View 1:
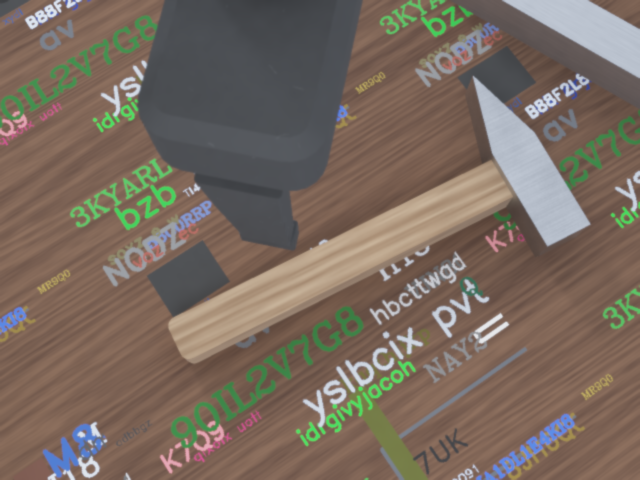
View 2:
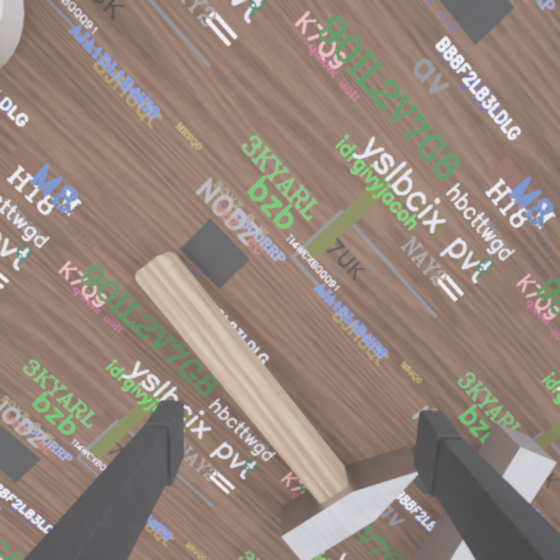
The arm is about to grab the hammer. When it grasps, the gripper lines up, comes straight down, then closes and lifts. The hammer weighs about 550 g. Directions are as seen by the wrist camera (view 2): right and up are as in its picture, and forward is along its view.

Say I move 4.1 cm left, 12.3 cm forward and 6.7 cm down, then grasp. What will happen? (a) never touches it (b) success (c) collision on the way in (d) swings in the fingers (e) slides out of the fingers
c

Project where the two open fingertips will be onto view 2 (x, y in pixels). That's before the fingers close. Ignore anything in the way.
(170, 455) and (296, 460)

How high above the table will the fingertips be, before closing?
1.2 cm

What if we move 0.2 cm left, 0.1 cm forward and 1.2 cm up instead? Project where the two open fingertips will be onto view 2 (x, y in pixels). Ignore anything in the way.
(180, 397) and (409, 406)

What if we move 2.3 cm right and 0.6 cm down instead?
(243, 445) and (474, 454)
